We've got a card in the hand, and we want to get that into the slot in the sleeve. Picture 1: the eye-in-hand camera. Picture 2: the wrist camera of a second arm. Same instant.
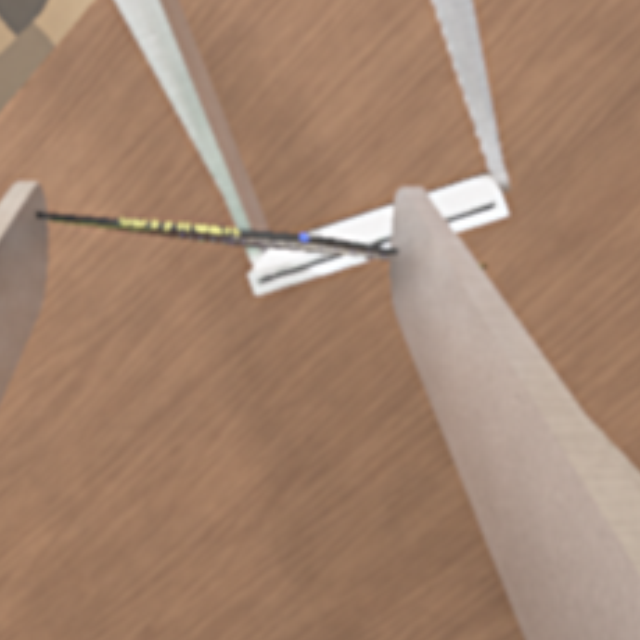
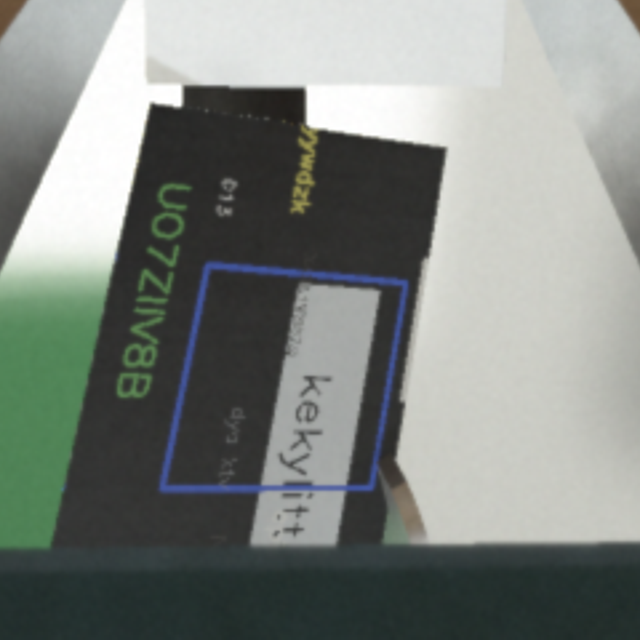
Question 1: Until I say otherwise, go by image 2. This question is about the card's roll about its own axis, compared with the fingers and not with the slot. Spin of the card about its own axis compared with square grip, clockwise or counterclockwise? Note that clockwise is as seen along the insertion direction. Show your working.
Across its tip, its midline runs from (158, 102) to (439, 146)
Square in the fingers, that would run from (155, 100) to (446, 148)
So it's rolled about 6° clockwise
Final answer: clockwise
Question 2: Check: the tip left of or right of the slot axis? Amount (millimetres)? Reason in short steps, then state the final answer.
Tip at (307, 125), slot at (325, 80)
Gap along the axis ≈ 7.8 mm
Pushed straight in, it lands at (307, 80)
Its miss has a component of 17.3 px left
Scale that way ≈ 6.07 px/mm
Offset = 17.3 / 6.07 = 2.9 mm
Final answer: left, 2.9 mm
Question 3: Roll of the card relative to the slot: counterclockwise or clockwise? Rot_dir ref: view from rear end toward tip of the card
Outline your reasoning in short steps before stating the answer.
Across its tip, its midline runs from (158, 102) to (439, 146)
Matched to the slot, that would run from (155, 96) to (458, 154)
So it's rolled about 22° clockwise
Final answer: clockwise
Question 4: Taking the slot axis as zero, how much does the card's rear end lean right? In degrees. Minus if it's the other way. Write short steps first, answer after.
Tip at (307, 125)
50 mm back along its center line: (245, 449)
If it were straight, that would be at (306, 402)
The difference has a component of 56.6 px left
At about 6.09 px/mm, that's 56.6 / 6.09 = 9.3 mm
Its rear end leans asin(9.3 / 50) = 11° that way, so its tip points right
Final answer: -11
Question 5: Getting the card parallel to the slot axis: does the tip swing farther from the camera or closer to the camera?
closer
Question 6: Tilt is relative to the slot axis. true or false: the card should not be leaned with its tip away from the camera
true
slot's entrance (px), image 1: (374, 245)
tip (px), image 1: (360, 255)
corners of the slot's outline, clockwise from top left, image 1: (263, 277), (489, 205), (491, 210), (265, 283)
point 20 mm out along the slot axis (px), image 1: (369, 263)
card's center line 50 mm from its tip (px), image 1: (260, 240)
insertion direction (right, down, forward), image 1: [0.17, -0.13, 0.98]
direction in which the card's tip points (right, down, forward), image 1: [0.43, 0.11, 0.90]
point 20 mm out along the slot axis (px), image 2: (324, 195)
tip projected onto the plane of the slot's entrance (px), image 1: (362, 248)
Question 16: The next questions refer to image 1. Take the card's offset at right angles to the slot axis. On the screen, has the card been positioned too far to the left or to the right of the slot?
It has been positioned too far to the left.
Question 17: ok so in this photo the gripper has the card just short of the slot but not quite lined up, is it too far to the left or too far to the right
too far to the left
